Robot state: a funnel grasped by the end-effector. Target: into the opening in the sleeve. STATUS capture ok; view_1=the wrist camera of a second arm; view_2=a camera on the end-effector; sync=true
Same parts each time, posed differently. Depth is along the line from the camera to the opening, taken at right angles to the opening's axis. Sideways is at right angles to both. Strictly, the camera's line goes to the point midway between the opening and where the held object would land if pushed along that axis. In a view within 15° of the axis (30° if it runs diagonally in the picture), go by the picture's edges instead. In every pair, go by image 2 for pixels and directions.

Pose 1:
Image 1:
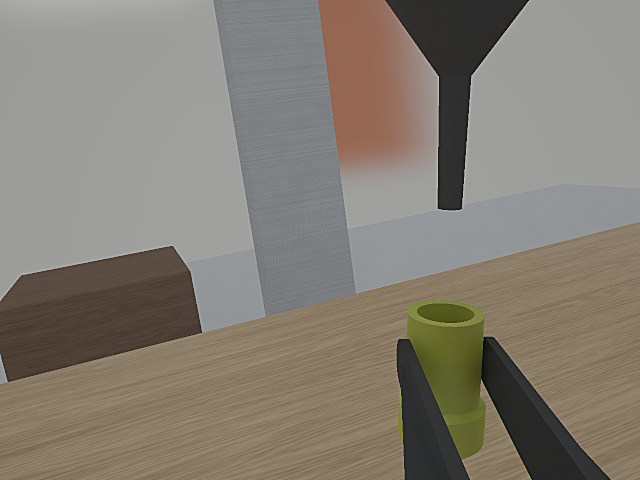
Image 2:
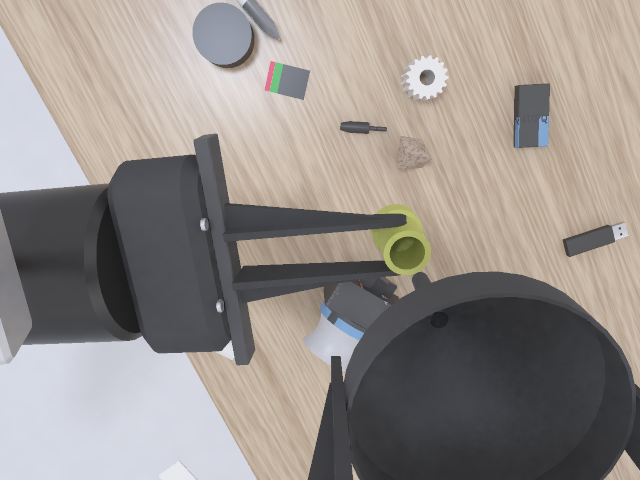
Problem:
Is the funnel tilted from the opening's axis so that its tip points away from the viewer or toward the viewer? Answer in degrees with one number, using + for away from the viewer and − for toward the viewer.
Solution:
0

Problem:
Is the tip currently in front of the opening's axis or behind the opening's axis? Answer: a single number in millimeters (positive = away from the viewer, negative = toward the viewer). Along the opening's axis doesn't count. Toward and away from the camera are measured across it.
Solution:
0.0

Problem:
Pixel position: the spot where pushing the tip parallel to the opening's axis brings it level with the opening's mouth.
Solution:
(407, 253)

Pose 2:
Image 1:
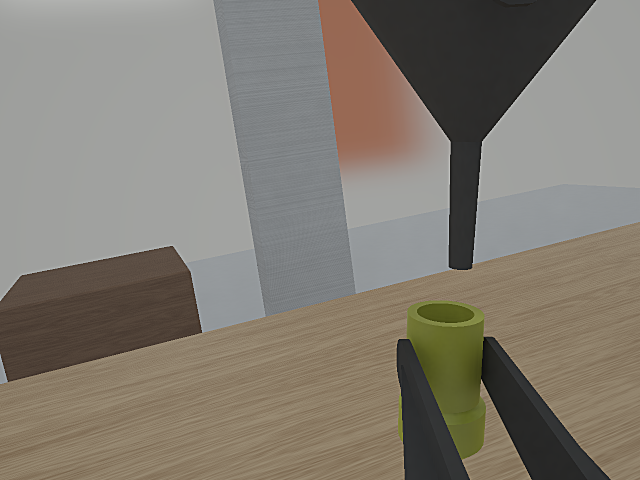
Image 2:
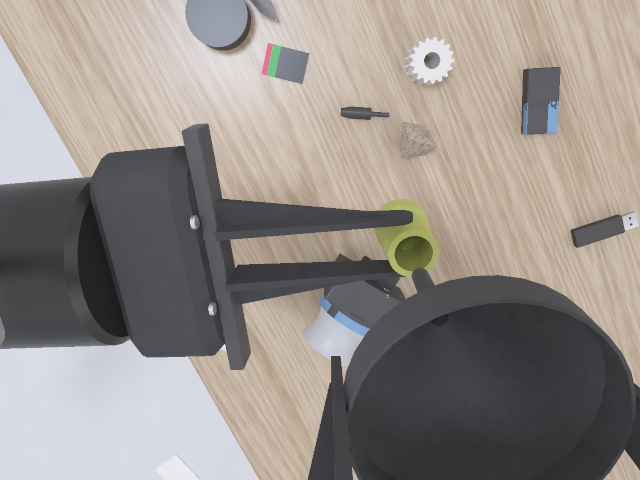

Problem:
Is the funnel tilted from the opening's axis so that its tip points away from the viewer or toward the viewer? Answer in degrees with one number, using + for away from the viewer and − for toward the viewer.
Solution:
0

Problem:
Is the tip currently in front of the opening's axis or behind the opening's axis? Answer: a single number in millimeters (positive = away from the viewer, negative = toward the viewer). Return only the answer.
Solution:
2.7

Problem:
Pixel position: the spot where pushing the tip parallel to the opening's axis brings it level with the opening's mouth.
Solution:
(413, 261)

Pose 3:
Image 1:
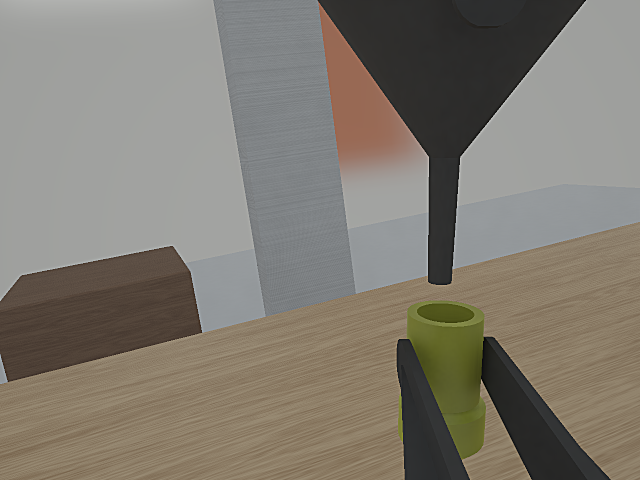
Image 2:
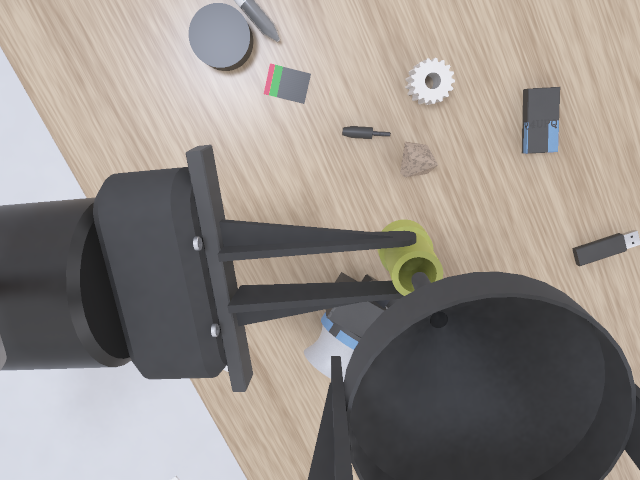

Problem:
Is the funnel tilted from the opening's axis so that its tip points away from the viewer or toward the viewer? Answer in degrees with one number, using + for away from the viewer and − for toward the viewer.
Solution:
0

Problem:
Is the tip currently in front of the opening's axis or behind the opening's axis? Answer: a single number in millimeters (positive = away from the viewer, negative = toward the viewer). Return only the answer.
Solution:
-1.9

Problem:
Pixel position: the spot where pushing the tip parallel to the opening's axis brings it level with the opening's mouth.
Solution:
(415, 270)
